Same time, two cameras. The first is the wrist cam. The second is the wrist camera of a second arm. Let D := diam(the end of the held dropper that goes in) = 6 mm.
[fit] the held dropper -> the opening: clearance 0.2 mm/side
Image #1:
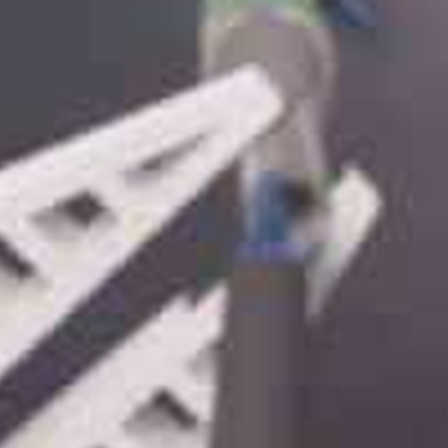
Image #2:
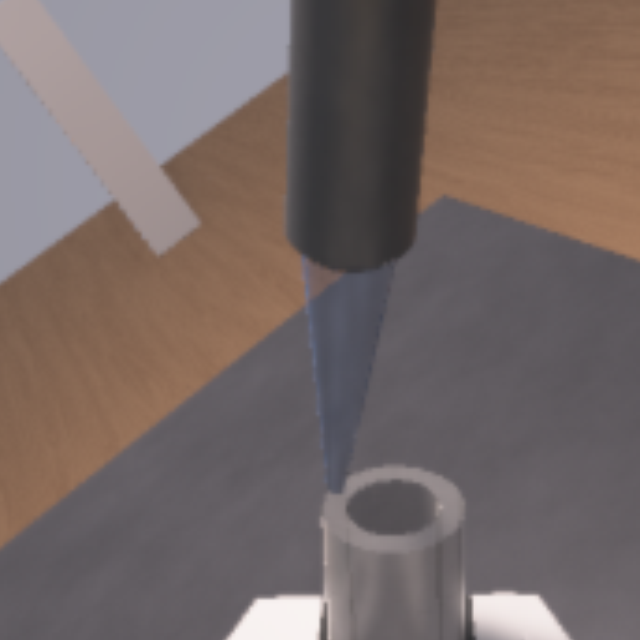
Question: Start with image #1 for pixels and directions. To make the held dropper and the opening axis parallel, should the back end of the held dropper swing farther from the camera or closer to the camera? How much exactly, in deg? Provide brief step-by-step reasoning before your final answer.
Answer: Tip at (271, 176)
30 mm back along its center line: (262, 346)
If it were straight, that would be at (285, 291)
The difference has a component of 54.7 px farther from the camera
At about 10.57 px/mm, that's 54.7 / 10.57 = 5.2 mm
Its back end leans asin(5.2 / 30) = 10° that way, so its tip points closer to the camera
So: closer, 10°

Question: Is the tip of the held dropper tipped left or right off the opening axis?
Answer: right

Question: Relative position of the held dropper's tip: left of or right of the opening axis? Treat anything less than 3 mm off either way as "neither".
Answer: neither

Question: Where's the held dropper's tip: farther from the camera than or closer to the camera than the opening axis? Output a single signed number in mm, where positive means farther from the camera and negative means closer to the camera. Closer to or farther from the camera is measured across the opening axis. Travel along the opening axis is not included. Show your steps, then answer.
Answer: Image #1: tip at (271, 176), opening at (288, 207)
Image #2: tip at (335, 488), opening at (393, 506)
Let g be the gap along the axis, d the offset away from image #1's camera, and s the offset to the right in image #1
s ≈ -1.3 mm
In image #1 it looks -3.4 mm out along the axis: 0.35 g + 0.94 d + 0.01 s = -3.4
In image #2 it looks 1.3 mm out along the axis: 0.82 g - 0.34 d + 0.46 s = 1.3
Solving: g = 0.7 mm, d = -3.9 mm
So: -3.9
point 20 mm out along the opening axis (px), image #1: (298, 281)
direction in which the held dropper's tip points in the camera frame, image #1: [0.05, -0.53, 0.85]
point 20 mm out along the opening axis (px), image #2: (386, 230)
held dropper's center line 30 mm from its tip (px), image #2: (358, 88)
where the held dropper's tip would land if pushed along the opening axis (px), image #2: (336, 496)
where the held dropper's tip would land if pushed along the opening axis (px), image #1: (271, 174)
